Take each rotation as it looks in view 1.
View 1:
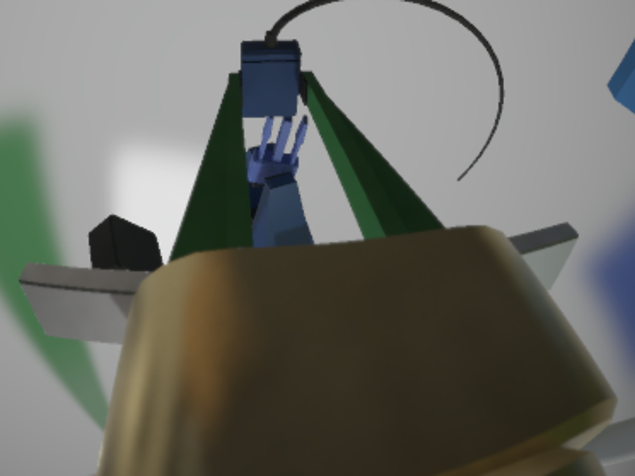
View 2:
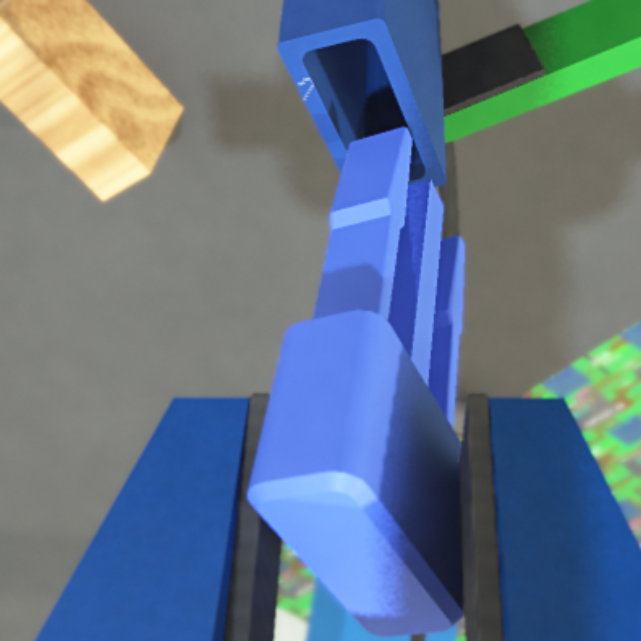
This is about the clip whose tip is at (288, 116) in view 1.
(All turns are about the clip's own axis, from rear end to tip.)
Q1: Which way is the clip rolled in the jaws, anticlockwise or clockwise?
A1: Clockwise
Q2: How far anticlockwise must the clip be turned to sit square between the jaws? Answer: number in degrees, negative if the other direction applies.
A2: 22.7
